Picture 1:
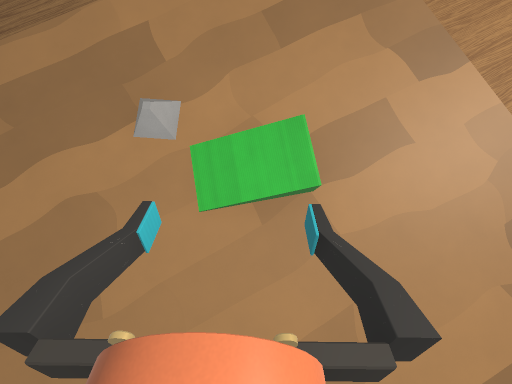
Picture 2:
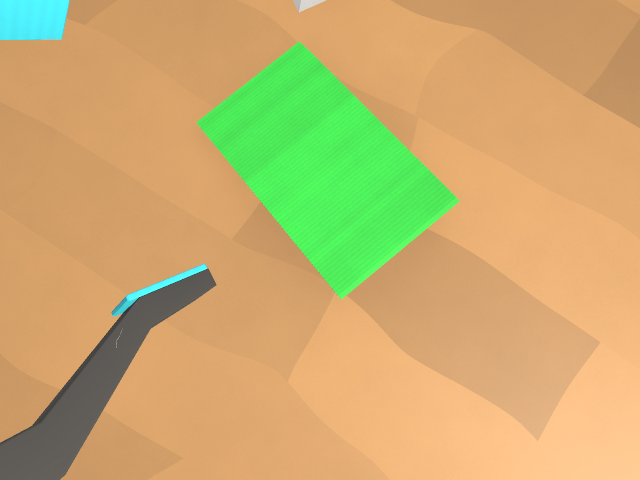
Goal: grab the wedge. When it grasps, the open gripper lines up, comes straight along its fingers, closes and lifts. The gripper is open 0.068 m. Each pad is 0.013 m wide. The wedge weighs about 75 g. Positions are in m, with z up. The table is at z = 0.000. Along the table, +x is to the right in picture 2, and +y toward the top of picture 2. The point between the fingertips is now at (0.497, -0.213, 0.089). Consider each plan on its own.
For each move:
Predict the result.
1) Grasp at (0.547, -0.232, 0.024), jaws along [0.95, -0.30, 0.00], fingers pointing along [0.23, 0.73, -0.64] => It slips out of the fingers as they lift.
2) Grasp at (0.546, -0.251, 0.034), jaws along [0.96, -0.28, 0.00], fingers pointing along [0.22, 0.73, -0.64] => The fingers miss it, and close on air.
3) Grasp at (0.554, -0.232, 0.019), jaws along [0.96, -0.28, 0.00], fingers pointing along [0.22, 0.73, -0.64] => It slips out of the fingers as they lift.
